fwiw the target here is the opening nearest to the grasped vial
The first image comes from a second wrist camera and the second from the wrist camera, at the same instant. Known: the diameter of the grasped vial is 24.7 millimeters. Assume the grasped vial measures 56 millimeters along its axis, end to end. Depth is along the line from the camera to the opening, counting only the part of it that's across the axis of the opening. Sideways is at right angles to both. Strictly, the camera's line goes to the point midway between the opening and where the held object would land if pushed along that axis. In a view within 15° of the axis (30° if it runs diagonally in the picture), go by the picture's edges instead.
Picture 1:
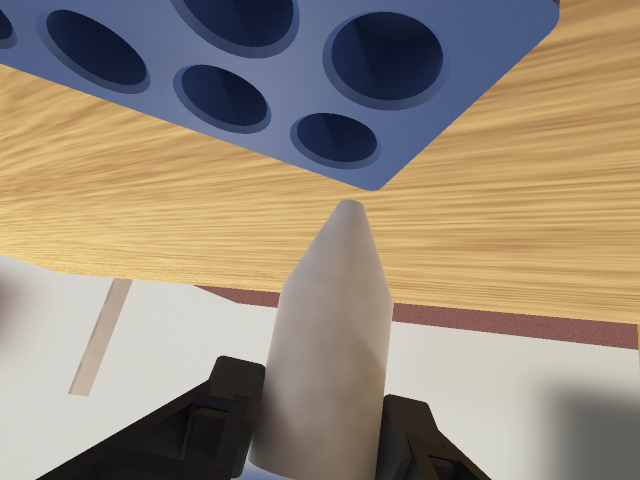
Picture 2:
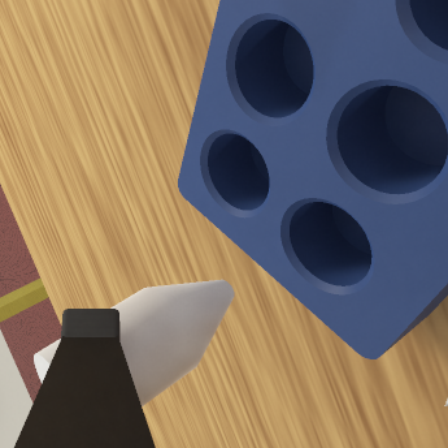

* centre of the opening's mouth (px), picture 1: (384, 67)
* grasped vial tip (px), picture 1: (351, 205)
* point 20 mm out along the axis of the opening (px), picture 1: (370, 132)
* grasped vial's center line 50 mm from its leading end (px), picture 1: (315, 433)
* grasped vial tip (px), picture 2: (226, 289)
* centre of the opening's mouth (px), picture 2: (323, 247)
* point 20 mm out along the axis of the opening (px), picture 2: (281, 274)
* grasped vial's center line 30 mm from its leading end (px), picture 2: (144, 343)
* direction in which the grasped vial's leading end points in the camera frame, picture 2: [0.81, -0.42, 0.41]
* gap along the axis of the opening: 37.5 mm
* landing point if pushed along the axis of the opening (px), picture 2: (310, 237)
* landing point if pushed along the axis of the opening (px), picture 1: (377, 81)
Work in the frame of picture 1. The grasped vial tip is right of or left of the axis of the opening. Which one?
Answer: left
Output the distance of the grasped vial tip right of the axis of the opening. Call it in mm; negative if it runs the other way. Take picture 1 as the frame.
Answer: -1.0
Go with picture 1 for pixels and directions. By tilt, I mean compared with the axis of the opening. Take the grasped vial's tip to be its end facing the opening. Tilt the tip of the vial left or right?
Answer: Right
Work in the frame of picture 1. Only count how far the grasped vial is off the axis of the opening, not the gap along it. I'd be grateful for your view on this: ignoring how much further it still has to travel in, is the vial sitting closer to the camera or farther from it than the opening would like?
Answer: farther
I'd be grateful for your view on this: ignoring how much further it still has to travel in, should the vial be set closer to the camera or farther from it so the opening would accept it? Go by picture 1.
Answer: closer
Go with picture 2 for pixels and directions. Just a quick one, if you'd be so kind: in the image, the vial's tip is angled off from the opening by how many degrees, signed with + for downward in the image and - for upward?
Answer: -2°
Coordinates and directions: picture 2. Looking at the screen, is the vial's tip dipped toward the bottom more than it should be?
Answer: No
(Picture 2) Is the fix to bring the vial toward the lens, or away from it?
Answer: Toward the lens, 2.2 mm.
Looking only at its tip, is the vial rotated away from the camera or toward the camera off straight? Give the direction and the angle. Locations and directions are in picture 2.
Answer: Toward the camera, 2°
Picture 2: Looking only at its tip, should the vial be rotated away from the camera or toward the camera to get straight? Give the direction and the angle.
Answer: Away from the camera, 2°
